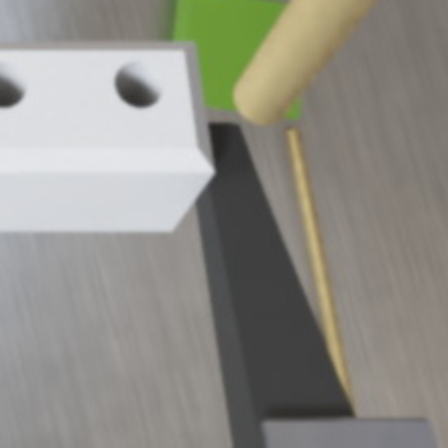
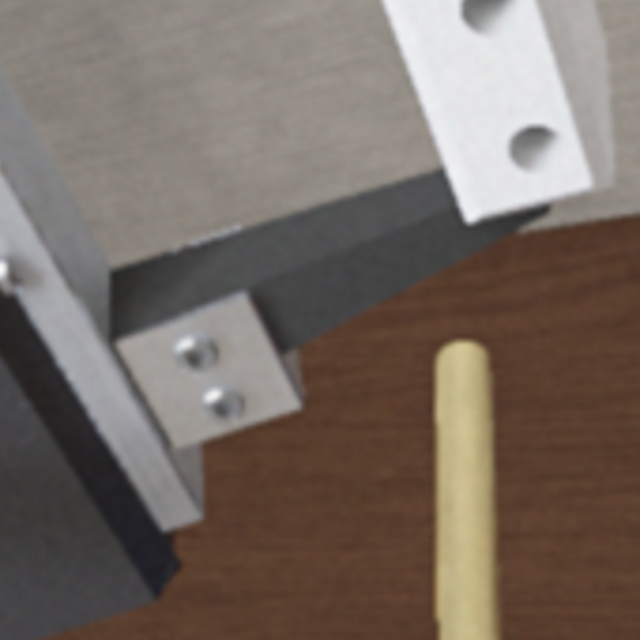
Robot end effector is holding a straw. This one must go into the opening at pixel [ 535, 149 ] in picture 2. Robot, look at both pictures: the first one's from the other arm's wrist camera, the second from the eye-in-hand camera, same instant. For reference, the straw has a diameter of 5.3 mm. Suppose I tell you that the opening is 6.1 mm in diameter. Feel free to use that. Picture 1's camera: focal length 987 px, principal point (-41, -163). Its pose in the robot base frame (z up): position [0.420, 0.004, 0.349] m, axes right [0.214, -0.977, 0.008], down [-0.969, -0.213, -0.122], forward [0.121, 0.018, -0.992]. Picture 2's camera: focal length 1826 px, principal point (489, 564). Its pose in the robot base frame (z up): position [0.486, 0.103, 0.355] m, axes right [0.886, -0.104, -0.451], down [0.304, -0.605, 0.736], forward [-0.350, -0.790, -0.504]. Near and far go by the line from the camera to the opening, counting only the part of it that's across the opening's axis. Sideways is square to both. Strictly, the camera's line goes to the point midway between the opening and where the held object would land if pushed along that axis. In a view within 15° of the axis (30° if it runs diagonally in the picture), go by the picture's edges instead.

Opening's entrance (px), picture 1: (138, 84)
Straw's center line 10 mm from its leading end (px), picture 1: (290, 58)
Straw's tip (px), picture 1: (260, 99)
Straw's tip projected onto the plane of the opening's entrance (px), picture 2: (466, 229)
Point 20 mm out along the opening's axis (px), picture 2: (538, 265)

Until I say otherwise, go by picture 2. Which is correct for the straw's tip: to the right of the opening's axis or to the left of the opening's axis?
Left

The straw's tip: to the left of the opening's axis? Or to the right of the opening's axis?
Left

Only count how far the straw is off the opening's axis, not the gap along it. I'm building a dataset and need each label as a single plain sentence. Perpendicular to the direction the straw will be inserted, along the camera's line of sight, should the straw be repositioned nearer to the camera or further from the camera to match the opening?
It should be repositioned nearer to the camera.

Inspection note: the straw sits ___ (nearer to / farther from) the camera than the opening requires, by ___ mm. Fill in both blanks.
Farther from, 10.3 mm

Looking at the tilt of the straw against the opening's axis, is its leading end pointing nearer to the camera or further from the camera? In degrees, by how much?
Nearer, 1 degree

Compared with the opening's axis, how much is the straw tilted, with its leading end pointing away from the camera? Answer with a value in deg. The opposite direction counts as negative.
-1
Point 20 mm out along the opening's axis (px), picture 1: (166, 16)
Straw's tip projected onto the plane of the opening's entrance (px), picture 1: (213, 166)
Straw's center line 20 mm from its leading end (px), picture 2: (467, 504)

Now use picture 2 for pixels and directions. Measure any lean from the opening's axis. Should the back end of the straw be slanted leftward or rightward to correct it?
It should be slanted leftward.

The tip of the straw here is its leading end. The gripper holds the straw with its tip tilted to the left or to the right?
The tip is tilted to the left.
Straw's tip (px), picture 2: (463, 362)
